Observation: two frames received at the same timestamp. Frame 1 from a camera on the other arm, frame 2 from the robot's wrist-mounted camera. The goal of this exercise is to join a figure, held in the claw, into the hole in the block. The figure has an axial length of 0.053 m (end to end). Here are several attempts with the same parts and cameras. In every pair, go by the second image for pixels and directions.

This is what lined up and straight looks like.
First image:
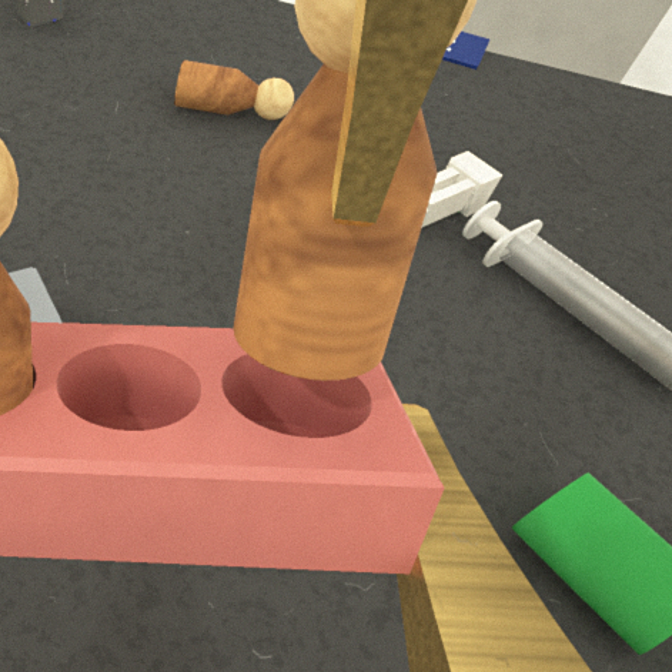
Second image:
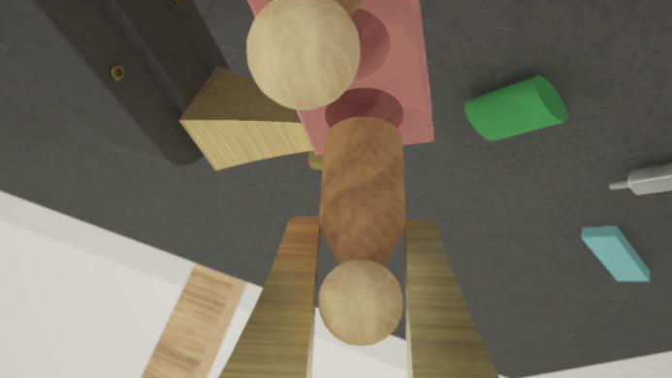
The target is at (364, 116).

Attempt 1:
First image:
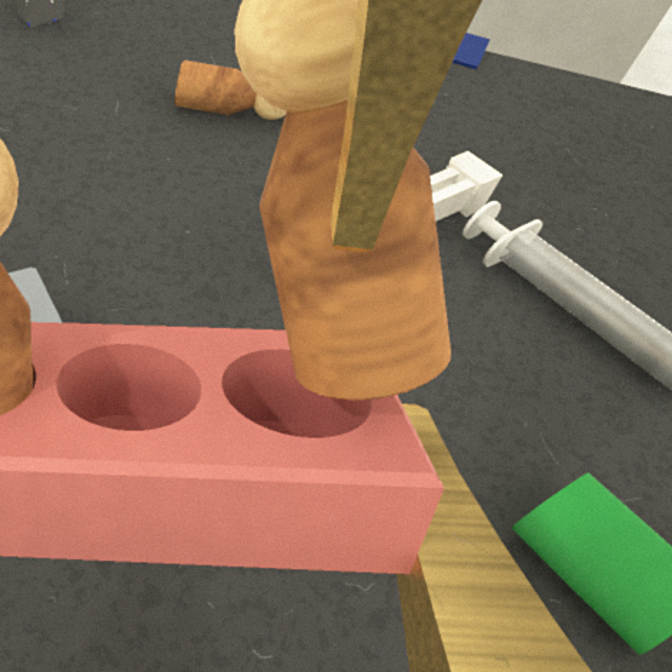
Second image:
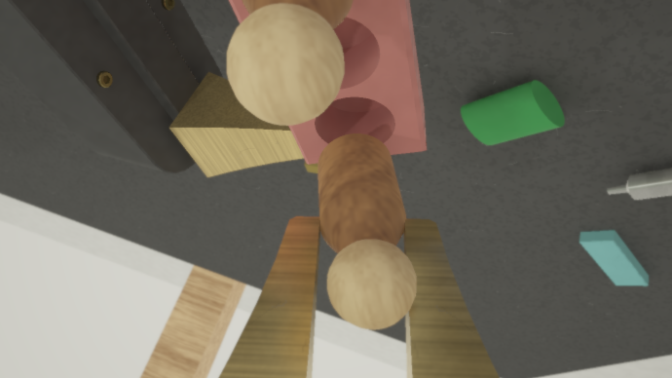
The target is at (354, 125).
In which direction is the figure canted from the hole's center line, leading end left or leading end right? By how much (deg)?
Left, 5.4°

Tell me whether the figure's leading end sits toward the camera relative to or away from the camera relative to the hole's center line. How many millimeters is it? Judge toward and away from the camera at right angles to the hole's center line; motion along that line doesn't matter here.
Away, 8.9 mm
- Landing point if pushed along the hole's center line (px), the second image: (355, 147)
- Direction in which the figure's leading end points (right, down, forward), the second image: [-0.03, -0.61, 0.79]

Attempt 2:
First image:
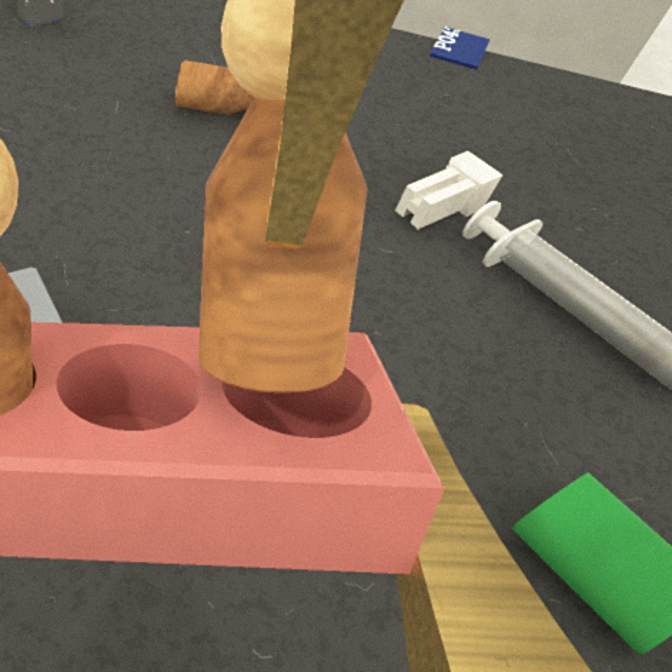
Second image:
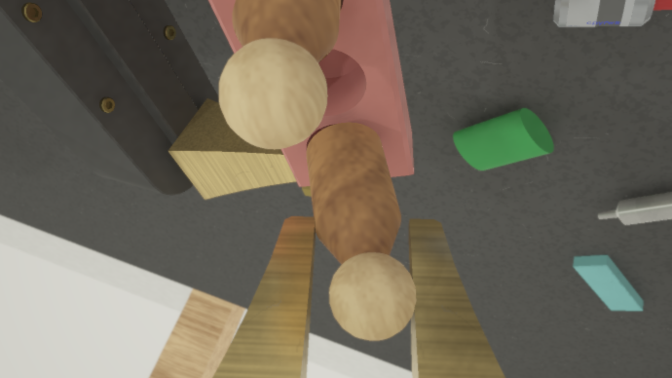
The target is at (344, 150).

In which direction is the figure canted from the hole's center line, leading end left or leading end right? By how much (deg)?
Left, 9.9°

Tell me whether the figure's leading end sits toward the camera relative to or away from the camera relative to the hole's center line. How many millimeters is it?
Toward, 4.3 mm
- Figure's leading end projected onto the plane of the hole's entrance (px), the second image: (344, 139)
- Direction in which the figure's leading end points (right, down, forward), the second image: [-0.11, -0.76, 0.64]

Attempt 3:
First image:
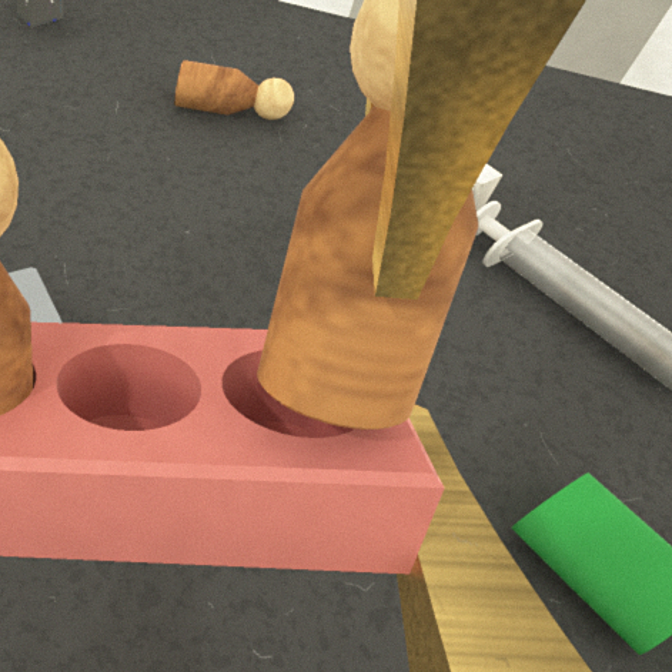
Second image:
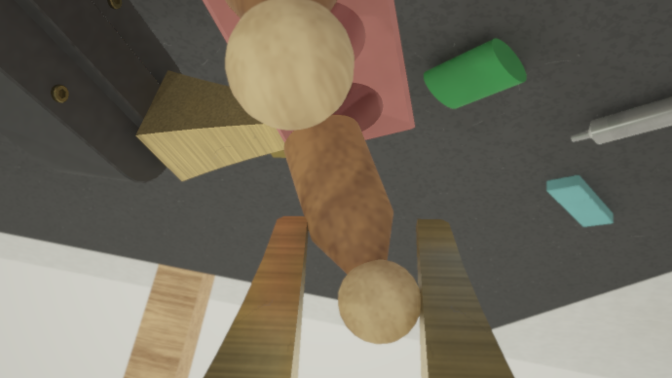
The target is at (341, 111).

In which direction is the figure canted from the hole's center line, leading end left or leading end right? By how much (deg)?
Left, 10.4°

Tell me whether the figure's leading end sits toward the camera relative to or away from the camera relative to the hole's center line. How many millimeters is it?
Away, 3.7 mm
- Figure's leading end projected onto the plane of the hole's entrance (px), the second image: (319, 124)
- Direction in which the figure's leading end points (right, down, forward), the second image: [-0.29, -0.86, 0.42]

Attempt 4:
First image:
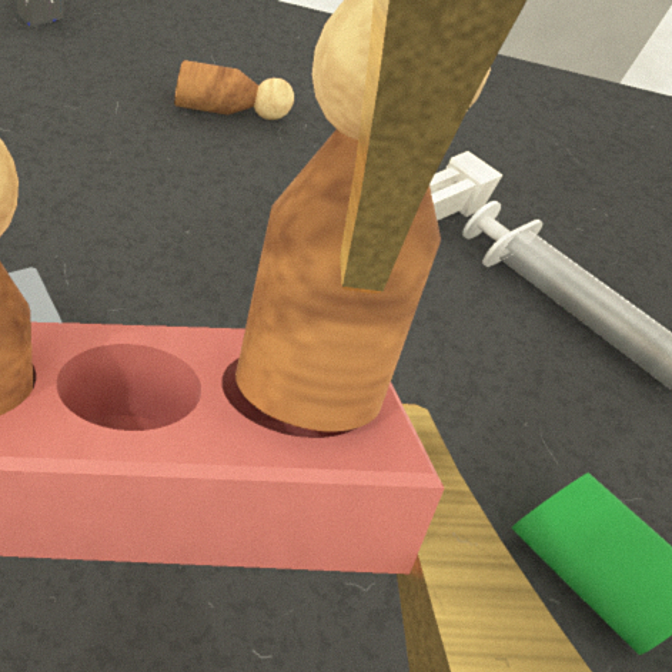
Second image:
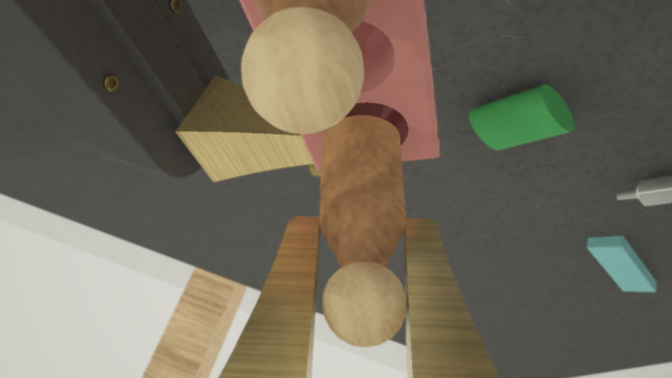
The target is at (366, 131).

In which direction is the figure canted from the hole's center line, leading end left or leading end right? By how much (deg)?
Left, 2.3°

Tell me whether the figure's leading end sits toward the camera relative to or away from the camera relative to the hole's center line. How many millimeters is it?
Away, 1.3 mm
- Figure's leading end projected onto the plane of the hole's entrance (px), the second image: (360, 134)
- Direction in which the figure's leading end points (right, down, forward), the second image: [0.02, -0.86, 0.50]
